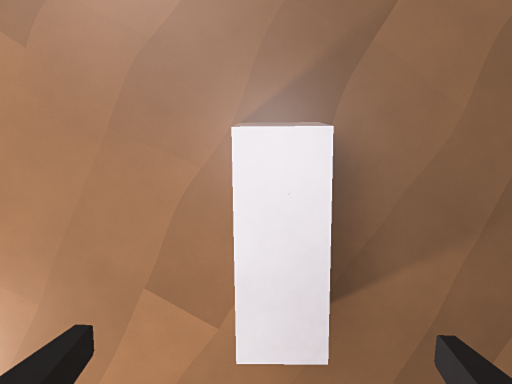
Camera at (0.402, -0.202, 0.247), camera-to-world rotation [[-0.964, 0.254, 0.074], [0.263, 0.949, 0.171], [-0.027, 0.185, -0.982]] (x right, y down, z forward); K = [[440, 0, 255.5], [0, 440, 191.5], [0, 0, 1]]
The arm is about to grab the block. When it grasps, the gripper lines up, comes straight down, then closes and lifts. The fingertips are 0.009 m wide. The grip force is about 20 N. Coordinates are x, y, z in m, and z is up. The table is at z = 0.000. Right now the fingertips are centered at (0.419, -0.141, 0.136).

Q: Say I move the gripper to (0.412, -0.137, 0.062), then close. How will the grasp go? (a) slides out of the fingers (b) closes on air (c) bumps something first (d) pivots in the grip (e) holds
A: b
